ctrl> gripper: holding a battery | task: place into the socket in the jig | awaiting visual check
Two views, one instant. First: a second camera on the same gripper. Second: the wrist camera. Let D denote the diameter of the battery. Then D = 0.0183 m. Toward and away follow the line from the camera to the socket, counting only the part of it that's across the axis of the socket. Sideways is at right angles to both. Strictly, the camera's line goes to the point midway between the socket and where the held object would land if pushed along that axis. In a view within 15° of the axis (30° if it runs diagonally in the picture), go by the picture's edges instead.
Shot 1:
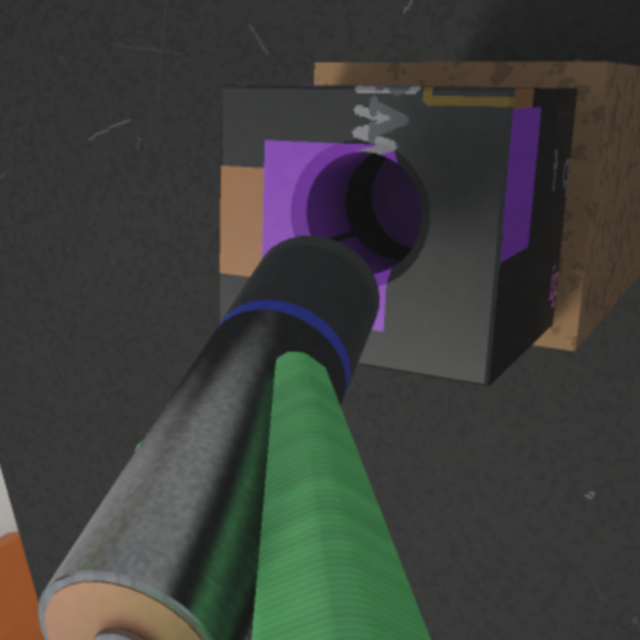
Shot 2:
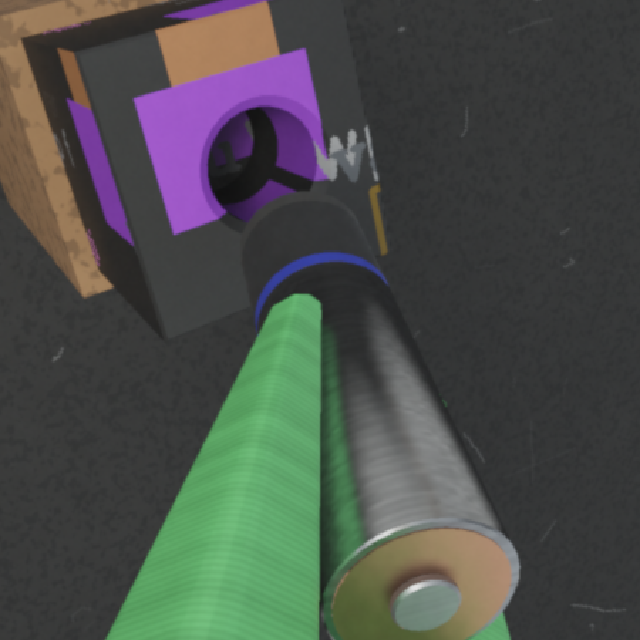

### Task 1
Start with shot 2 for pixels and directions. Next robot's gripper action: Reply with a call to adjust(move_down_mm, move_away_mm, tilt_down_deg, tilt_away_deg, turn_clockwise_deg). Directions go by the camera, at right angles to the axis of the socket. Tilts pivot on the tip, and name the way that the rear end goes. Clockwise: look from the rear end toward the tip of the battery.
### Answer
adjust(-8.9, 2.1, -19, 7, 0)
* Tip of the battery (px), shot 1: x=316, y=292
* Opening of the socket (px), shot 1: x=357, y=215
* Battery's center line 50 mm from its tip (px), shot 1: x=189, y=534
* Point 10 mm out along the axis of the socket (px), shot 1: x=332, y=222
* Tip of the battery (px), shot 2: x=301, y=246
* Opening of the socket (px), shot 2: x=268, y=167
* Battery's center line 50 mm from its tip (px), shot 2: x=382, y=479
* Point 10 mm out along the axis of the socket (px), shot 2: x=292, y=177
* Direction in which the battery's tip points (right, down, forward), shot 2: [-0.21, -0.51, 0.84]
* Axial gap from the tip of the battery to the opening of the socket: 26.6 mm
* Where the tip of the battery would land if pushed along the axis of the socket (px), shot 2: x=235, y=209
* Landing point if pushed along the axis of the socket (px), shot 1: x=384, y=263
